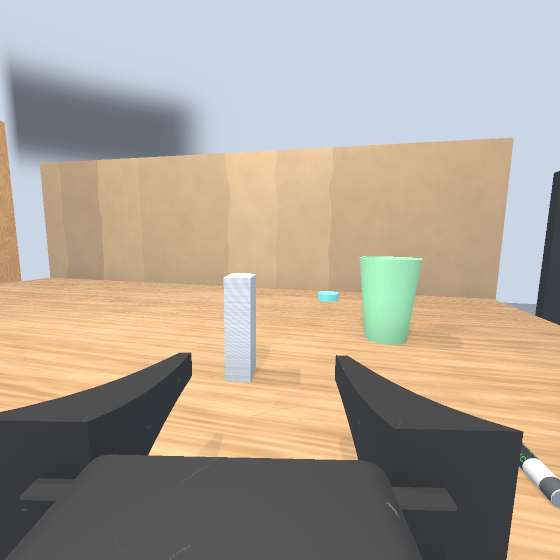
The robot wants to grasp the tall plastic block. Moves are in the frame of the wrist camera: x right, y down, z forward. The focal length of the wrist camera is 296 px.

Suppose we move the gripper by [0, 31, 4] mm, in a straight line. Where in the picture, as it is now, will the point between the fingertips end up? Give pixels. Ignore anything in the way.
[263, 423]

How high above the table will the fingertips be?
33 mm

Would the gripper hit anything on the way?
No

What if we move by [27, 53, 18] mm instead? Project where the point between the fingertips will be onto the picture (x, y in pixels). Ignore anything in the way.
[313, 451]

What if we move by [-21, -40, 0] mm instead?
[221, 285]

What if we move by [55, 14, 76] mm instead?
[340, 355]

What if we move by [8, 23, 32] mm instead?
[279, 387]

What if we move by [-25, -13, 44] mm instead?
[229, 326]

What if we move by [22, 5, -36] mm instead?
[315, 406]

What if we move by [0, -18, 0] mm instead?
[263, 329]
